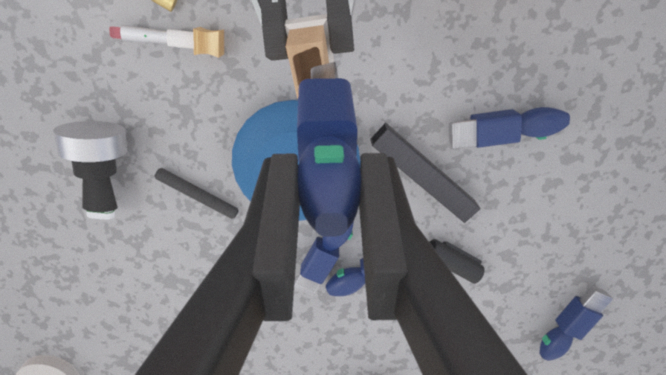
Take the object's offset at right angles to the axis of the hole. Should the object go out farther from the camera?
No
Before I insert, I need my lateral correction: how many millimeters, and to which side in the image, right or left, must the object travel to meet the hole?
5.7 mm, left
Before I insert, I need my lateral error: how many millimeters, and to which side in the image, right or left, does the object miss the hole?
5.7 mm, right
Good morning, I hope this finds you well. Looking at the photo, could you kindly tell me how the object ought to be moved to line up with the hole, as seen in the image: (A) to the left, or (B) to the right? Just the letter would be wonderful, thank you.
A
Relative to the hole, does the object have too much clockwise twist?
Yes.
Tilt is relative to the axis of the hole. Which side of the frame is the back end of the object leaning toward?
Right
